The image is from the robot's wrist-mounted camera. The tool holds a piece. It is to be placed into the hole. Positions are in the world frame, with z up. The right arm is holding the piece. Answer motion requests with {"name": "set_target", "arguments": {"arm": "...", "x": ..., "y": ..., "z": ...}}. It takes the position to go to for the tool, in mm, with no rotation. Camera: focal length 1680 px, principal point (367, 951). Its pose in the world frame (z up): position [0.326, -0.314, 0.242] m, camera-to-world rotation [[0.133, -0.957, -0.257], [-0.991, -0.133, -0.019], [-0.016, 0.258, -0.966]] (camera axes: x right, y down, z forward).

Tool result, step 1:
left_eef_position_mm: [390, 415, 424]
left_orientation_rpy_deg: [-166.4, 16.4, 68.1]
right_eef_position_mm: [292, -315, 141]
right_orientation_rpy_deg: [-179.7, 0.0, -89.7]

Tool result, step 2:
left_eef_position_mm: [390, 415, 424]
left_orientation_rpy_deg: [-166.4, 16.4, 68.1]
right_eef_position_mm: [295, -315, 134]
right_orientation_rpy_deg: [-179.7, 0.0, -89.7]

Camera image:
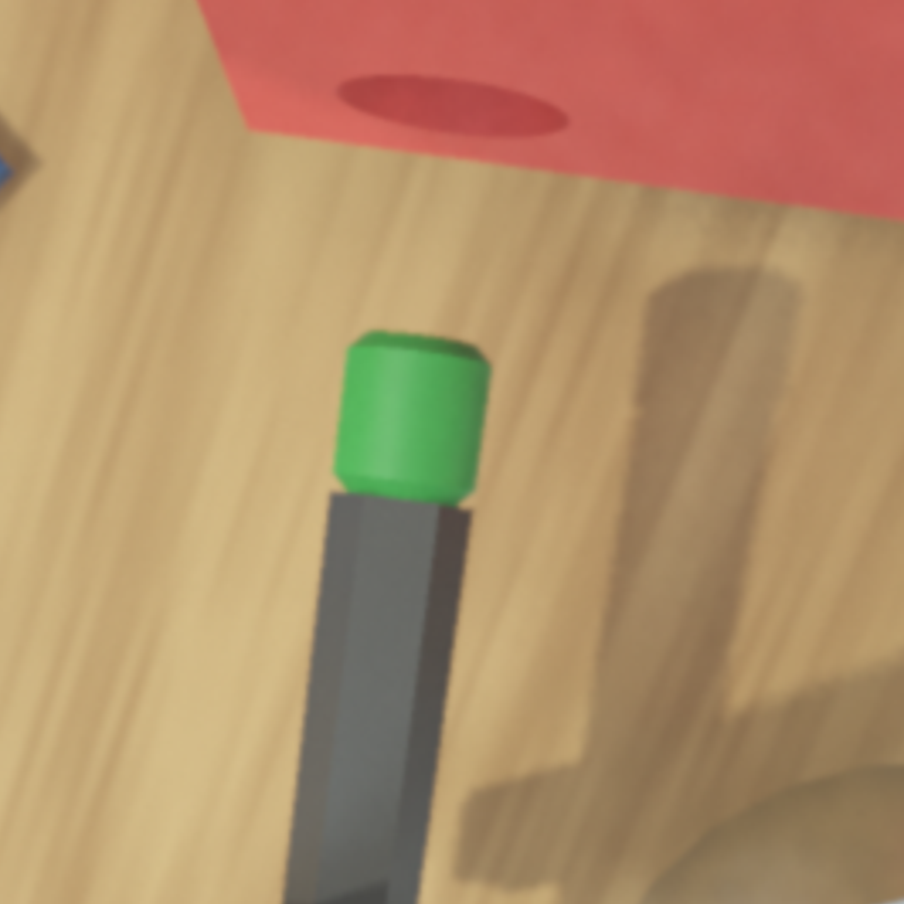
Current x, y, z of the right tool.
[295, -315, 134]
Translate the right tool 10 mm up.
{"name": "set_target", "arguments": {"arm": "right", "x": 295, "y": -315, "z": 144}}
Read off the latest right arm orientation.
[-179.7, 0.0, -89.7]
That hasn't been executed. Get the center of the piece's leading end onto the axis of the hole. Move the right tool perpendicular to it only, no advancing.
{"name": "set_target", "arguments": {"arm": "right", "x": 295, "y": -315, "z": 134}}
